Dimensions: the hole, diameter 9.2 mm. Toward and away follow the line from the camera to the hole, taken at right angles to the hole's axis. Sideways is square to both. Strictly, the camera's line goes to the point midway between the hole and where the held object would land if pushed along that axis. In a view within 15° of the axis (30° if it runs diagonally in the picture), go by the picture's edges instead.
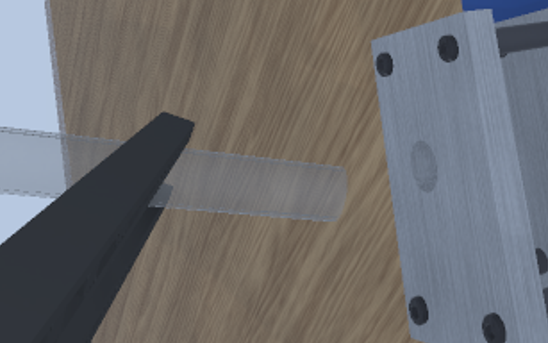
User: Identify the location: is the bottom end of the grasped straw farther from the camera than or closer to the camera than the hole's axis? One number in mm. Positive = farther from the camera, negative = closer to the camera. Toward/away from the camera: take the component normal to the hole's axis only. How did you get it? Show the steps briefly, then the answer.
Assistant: Tip at (337, 194), hole at (423, 166)
Gap along the axis ≈ 19.6 mm
Pushed straight in, it lands at (436, 167)
Its miss has a component of 11.8 px closer to the camera
Scale that way ≈ 2.89 px/mm
Offset = 11.8 / 2.89 = 4.1 mm
Final answer: -4.1
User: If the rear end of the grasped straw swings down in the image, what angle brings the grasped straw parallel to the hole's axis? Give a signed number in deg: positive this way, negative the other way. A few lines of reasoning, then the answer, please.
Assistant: Tip at (337, 194)
30 mm back along its center line: (145, 174)
If it were straight, that would be at (142, 246)
The difference has a component of 71.0 px up in the image
At about 7.47 px/mm, that's 71.0 / 7.47 = 9.5 mm
Its rear end leans asin(9.5 / 30) = 18° that way, so its tip points down in the image
Final answer: +18
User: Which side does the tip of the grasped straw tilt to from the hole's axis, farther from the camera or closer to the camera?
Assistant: Closer
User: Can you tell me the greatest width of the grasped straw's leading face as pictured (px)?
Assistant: 55 px
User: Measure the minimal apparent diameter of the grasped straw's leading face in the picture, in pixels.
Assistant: 16 px
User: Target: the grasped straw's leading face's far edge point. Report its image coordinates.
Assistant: (329, 196)
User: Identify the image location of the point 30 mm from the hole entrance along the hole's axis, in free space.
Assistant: (267, 207)
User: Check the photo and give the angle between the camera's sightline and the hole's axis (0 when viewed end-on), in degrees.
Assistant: 59 degrees
